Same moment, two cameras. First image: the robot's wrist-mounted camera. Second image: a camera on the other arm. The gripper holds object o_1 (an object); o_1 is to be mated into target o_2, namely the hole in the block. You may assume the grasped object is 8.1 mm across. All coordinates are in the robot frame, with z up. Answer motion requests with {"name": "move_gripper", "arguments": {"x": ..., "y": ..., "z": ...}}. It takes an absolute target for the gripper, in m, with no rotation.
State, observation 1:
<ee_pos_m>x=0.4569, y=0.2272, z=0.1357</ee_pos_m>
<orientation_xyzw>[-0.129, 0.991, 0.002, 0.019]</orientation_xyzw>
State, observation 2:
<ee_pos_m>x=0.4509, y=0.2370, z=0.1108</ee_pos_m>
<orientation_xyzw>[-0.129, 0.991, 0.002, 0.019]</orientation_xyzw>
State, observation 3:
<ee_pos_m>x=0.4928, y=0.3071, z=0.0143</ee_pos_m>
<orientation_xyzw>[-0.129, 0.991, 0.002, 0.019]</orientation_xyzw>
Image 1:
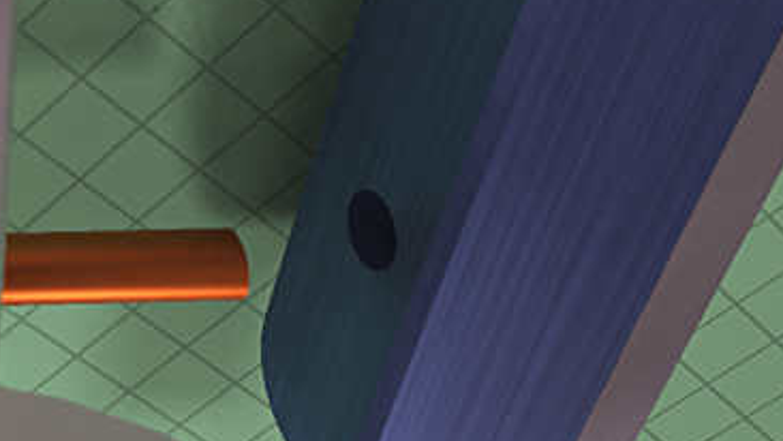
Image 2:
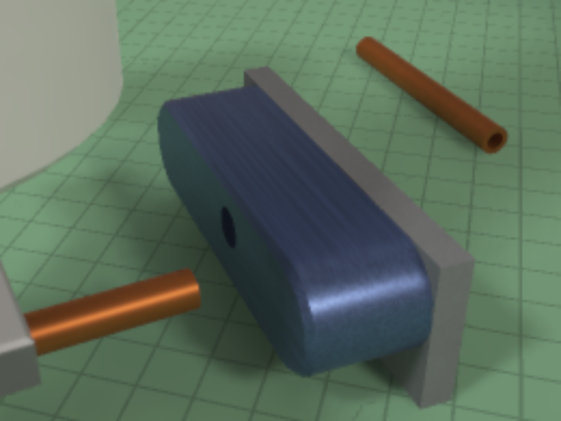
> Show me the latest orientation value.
[-0.129, 0.991, 0.002, 0.019]
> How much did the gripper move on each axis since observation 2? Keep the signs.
x=0.0419, y=0.0701, z=-0.0965
